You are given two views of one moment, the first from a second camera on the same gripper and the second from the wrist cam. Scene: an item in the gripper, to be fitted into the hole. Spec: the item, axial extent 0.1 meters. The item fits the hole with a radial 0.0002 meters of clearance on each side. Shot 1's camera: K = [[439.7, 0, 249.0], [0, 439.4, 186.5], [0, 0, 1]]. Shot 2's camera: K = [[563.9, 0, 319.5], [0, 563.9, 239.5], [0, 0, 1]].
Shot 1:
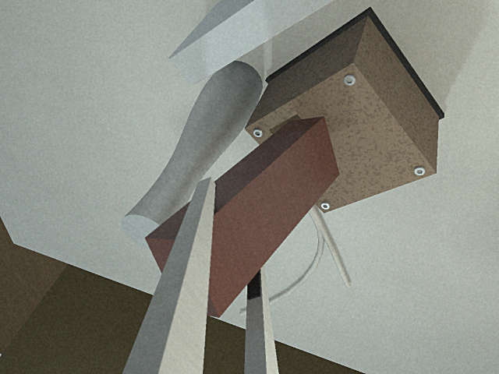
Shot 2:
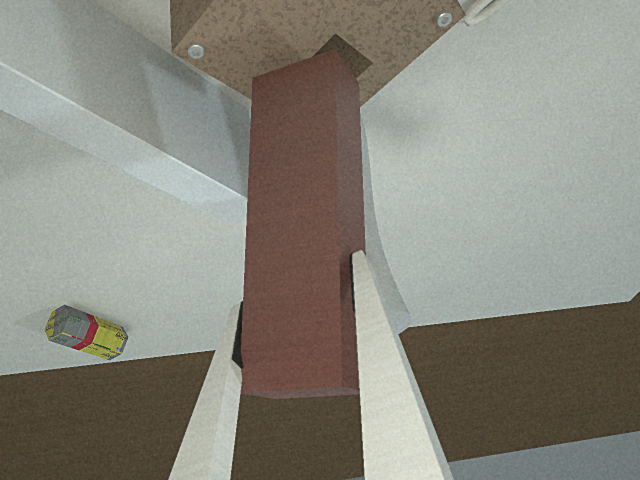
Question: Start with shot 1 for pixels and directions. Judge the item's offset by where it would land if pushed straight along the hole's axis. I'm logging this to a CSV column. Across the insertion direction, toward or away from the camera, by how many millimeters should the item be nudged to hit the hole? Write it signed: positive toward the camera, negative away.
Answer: -8.9
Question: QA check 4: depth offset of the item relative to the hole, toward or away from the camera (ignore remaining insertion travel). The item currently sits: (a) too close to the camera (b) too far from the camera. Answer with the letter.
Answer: a
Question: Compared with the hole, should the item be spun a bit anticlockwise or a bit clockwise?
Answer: anticlockwise
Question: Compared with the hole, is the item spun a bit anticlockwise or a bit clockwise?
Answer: clockwise
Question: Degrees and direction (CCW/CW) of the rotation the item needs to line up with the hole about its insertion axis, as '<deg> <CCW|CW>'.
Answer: 17.5 CCW
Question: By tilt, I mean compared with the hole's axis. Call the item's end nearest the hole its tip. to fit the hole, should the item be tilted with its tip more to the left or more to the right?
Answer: left
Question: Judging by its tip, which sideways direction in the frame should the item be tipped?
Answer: Left
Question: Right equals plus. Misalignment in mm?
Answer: 6.9 mm
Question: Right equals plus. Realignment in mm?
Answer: -6.9 mm
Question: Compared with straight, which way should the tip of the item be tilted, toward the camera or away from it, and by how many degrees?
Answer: Toward the camera, 7.3°
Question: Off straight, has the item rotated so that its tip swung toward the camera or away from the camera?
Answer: Away from the camera
